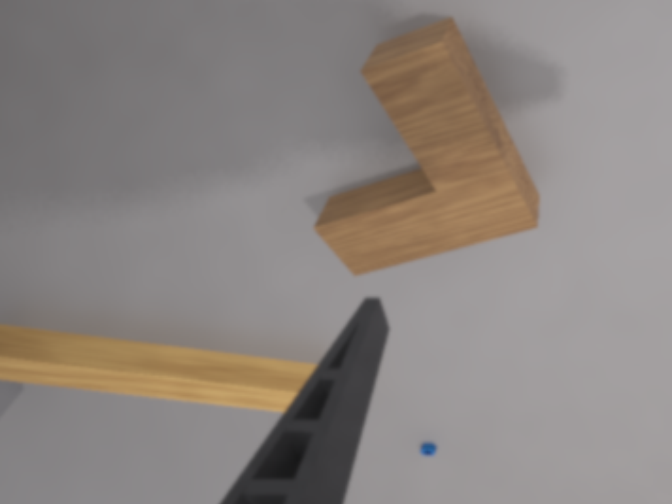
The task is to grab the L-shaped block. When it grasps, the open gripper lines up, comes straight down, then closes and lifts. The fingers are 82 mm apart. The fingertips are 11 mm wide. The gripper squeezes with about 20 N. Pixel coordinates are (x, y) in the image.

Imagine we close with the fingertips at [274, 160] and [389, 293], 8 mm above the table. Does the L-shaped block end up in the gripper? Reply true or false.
true
